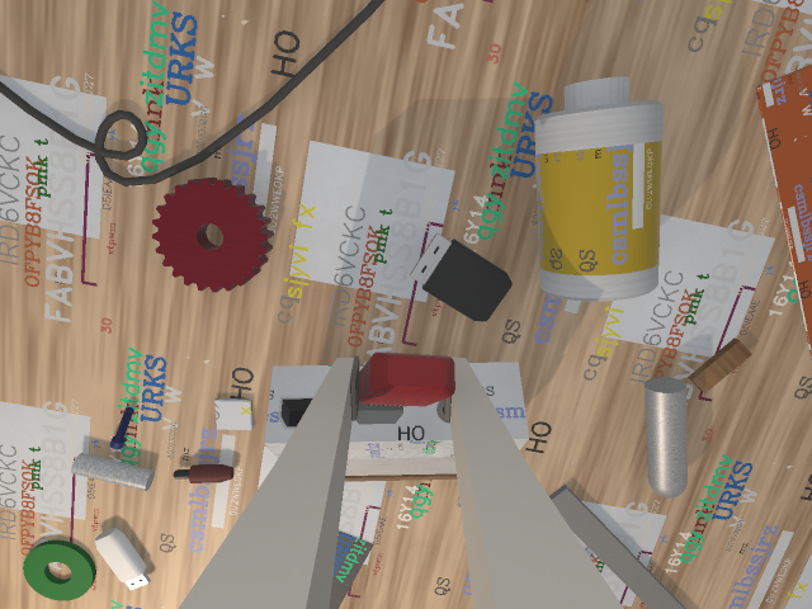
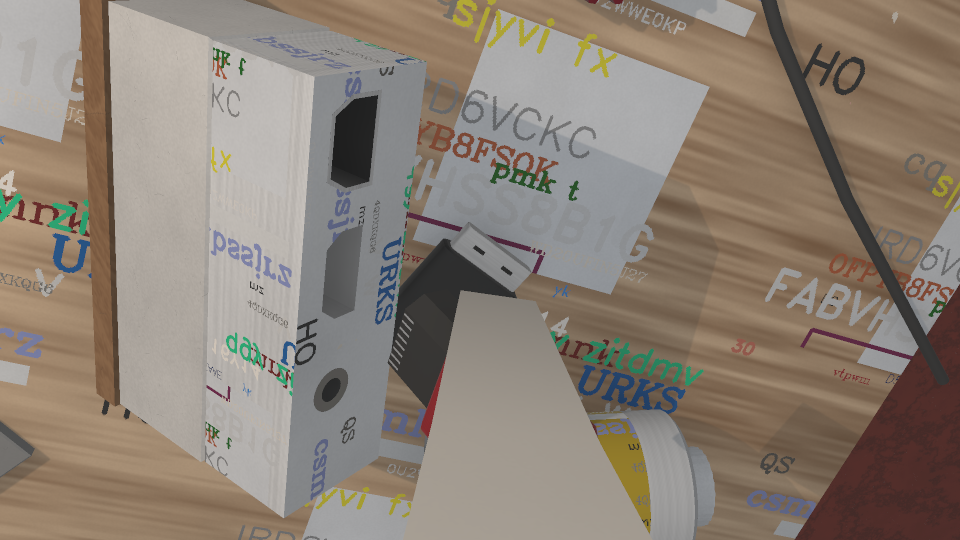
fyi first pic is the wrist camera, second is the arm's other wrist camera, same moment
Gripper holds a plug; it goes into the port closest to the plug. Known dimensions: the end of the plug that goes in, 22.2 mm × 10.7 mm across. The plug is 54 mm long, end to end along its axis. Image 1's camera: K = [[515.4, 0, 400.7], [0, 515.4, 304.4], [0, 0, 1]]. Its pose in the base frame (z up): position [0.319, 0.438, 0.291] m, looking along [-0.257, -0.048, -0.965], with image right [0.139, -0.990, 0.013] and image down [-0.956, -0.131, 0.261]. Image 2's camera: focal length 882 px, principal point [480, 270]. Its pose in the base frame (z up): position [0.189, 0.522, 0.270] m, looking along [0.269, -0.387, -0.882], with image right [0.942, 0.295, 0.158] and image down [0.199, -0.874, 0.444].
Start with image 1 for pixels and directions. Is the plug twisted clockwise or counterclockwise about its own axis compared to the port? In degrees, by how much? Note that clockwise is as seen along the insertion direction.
clockwise, 1°
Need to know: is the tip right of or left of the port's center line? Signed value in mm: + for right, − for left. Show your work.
Tip at [387, 392], port at [377, 411]
Gap along the axis ≈ 22.9 mm
Pushed straight in, it lands at [388, 410]
Its miss has a component of 11.4 px right
Scale that way ≈ 2.26 px/mm
Offset = 11.4 / 2.26 = 5.0 mm
Answer: 5.0
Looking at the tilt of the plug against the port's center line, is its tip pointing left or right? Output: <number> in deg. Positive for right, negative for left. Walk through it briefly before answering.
Tip at [387, 392]
50 mm back along its center line: [414, 373]
If it were straight, that would be at [383, 339]
The difference has a component of 27.1 px right
At about 3.16 px/mm, that's 27.1 / 3.16 = 8.6 mm
Its back end leans asin(8.6 / 50) = 10° that way, so its tip points left
Answer: -10
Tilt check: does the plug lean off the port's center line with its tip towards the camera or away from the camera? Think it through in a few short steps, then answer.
Tip at [387, 392]
50 mm back along its center line: [414, 373]
If it were straight, that would be at [383, 339]
The difference has a component of 34.8 px towards the camera
At about 2.91 px/mm, that's 34.8 / 2.91 = 12.0 mm
Its back end leans asin(12.0 / 50) = 14° that way, so its tip points away from the camera
Answer: away
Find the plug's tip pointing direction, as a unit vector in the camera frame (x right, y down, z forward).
[-0.20, 0.28, 0.94]
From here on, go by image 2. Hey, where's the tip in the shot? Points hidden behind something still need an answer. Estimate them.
[414, 331]
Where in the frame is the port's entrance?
[341, 274]
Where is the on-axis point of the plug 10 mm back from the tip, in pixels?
[440, 359]
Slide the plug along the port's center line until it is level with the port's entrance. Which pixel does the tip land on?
[341, 293]
